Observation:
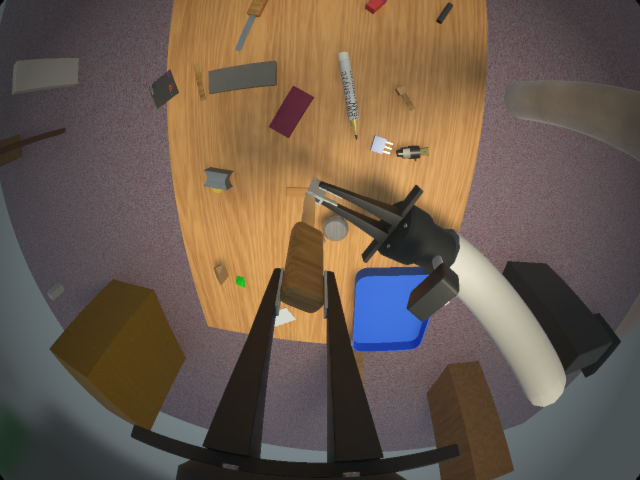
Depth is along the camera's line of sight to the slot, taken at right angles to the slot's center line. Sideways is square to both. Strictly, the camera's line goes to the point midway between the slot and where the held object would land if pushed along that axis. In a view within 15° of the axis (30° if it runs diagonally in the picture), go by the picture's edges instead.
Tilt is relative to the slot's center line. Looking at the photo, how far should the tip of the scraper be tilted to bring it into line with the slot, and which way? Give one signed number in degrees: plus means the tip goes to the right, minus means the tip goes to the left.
7.5°
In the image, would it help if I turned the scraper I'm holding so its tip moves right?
Yes
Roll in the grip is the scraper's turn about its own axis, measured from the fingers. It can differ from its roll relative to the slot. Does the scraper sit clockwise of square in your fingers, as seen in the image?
Yes
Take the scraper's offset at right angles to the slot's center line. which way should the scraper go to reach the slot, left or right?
right
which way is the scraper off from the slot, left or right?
left
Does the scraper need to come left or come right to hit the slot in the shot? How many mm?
Right, 4.3 mm
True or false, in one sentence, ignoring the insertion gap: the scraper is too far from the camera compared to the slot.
False, it is not too far from the camera.
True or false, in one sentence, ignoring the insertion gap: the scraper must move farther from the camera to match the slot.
True, it must move farther from the camera.
